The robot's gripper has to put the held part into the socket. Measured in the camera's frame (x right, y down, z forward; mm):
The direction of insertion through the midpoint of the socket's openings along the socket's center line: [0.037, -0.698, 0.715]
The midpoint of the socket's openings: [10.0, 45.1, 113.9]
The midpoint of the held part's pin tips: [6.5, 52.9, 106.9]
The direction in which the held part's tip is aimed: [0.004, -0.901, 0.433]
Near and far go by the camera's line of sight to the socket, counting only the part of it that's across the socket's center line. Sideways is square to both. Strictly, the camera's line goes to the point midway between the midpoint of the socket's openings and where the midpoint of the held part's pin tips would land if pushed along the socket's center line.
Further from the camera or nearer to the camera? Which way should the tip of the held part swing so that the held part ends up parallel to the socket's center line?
Further
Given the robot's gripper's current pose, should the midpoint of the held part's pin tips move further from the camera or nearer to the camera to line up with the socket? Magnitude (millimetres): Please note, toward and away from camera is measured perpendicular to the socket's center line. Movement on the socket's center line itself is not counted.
0 mm
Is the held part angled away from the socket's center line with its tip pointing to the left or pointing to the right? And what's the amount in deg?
Left, 1°
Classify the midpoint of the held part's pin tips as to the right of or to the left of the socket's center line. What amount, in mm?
Left, 3 mm
